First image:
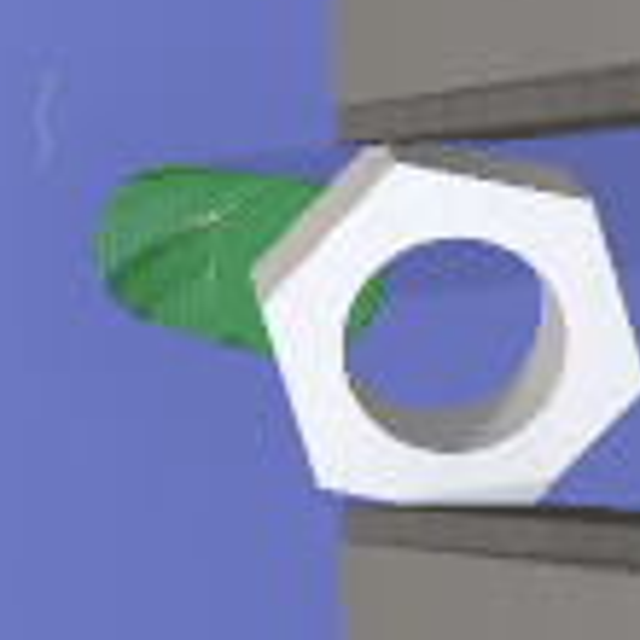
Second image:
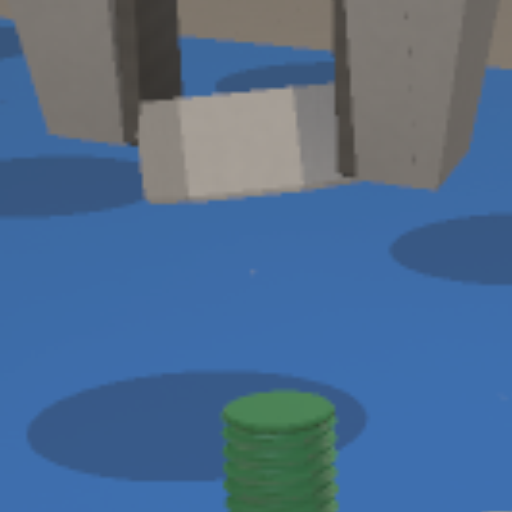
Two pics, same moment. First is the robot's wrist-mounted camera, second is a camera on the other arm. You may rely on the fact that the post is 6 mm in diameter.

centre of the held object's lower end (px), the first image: (433, 306)
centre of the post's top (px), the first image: (298, 271)
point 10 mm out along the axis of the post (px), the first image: (383, 289)
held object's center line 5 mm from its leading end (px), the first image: (453, 345)
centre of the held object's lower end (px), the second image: (255, 193)
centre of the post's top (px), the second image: (278, 407)
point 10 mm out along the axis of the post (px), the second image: (272, 221)
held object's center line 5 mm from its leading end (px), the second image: (244, 94)
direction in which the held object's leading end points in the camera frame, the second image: [0.10, 0.99, 0.06]
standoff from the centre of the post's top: 11.7 mm
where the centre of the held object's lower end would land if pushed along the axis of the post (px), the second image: (263, 413)
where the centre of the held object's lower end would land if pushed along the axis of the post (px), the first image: (330, 284)
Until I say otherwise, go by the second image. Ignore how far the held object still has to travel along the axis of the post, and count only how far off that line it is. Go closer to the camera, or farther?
Farther.
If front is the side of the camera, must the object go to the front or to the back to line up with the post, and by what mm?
To the back, 0.8 mm.
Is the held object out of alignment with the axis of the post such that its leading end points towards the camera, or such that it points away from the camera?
towards
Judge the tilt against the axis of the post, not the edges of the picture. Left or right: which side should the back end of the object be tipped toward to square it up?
Right
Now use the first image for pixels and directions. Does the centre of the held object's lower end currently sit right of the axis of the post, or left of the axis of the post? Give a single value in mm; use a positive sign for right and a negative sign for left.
+1.1
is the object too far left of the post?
no
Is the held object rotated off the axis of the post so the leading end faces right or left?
right
